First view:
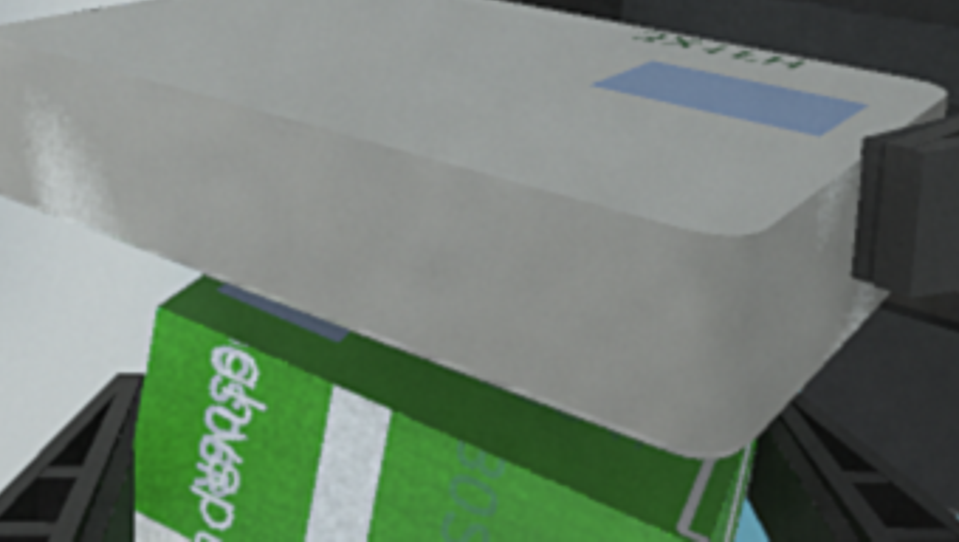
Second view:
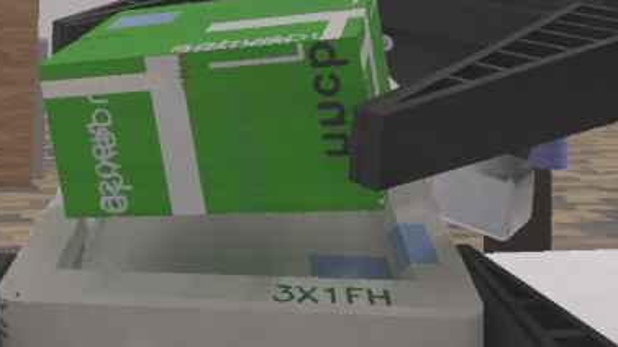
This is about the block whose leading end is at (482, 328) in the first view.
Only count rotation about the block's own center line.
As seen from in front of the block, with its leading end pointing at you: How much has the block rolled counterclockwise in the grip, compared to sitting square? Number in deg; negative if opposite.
-25.4
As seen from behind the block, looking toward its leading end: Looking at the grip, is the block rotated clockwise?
no
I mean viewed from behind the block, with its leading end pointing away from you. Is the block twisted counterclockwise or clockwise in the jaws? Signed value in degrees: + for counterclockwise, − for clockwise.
25.4
